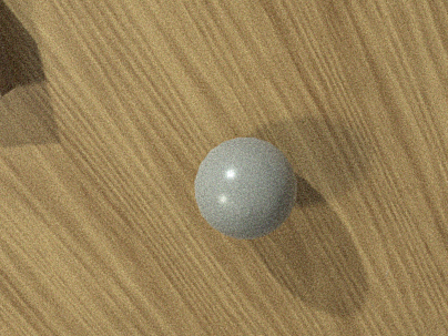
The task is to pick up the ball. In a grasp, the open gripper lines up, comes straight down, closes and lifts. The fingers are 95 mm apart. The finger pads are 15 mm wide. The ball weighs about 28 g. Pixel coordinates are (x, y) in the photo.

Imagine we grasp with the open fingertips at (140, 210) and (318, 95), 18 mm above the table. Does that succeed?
Yes.
